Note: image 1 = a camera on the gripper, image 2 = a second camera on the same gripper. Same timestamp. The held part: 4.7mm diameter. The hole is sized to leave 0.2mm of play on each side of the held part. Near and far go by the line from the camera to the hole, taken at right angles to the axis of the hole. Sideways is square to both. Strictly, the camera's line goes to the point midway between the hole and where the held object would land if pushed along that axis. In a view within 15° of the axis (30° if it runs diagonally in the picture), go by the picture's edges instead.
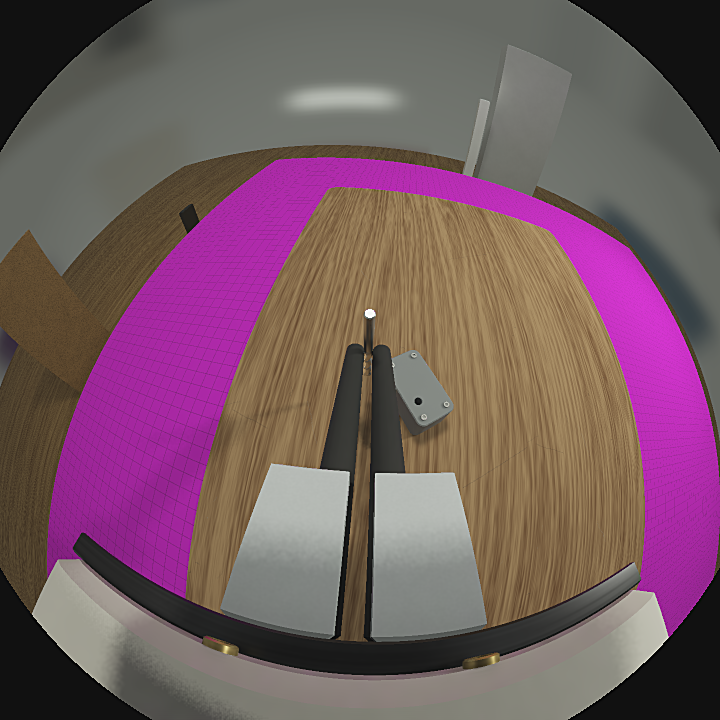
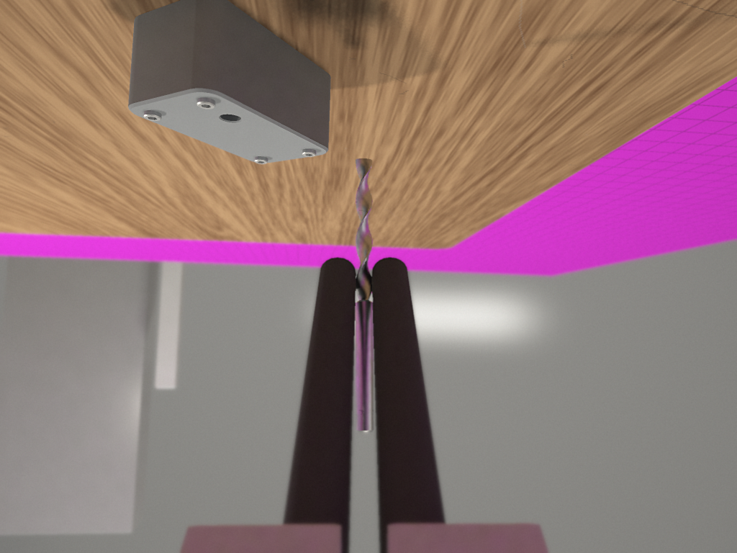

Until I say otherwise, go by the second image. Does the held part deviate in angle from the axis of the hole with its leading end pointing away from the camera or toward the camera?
away
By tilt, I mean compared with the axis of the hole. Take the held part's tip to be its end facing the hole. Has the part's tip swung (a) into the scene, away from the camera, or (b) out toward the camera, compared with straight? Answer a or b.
a
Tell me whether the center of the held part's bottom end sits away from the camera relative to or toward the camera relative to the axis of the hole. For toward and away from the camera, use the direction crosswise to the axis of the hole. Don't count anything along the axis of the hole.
away
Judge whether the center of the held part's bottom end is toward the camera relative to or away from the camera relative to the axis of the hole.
away
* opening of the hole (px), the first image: [418, 401]
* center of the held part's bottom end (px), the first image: [367, 374]
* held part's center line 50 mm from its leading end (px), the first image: [368, 339]
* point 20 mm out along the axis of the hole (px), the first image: [426, 388]
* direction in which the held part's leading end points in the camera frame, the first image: [0.01, 0.37, 0.93]
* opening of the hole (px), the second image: [230, 118]
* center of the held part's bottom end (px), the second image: [364, 160]
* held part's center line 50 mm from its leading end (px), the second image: [364, 341]
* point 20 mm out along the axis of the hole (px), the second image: [226, 196]
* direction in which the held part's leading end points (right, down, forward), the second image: [0.00, -0.97, 0.25]
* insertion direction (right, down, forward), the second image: [0.03, -0.99, 0.10]
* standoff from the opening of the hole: 5.4 mm
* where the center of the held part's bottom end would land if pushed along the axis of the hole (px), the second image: [364, 140]
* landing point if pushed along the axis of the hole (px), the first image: [366, 378]
